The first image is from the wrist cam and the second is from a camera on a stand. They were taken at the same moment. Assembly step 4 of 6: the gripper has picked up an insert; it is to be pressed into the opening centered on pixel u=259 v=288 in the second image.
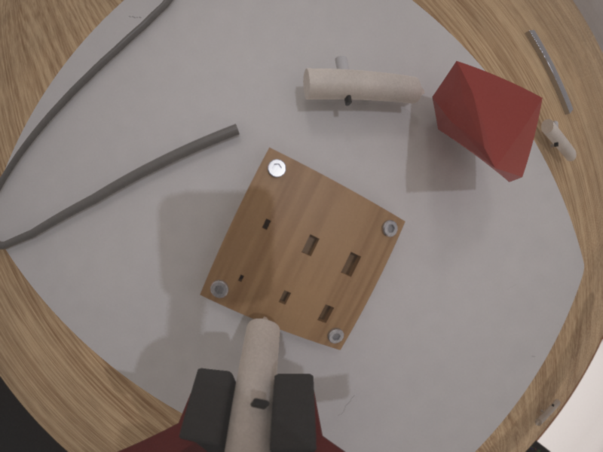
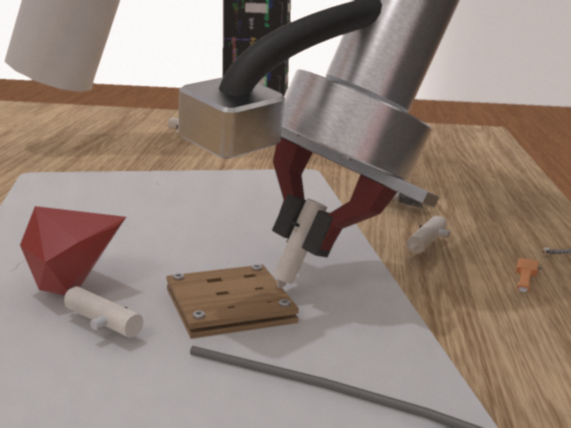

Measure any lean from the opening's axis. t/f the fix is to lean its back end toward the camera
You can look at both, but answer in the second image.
true

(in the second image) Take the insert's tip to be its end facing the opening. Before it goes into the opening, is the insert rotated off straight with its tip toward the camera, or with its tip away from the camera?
It's rotated with its tip toward the camera.

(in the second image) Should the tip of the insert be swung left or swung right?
It should be swung right.

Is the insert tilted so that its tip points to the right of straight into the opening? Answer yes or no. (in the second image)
no

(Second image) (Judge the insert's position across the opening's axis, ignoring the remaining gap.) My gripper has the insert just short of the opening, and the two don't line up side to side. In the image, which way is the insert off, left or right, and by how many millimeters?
Right, 10.5 mm

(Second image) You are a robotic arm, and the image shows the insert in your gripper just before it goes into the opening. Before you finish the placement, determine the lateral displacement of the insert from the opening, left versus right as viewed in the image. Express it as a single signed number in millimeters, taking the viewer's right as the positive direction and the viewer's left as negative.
+10.5 mm
